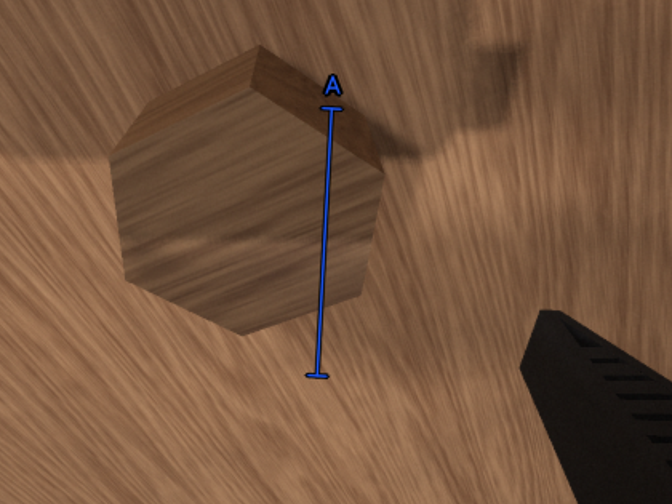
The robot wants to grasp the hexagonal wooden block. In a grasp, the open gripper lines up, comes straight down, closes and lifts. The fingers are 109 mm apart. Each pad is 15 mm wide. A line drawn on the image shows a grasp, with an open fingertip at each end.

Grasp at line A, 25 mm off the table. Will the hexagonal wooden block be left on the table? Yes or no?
Yes
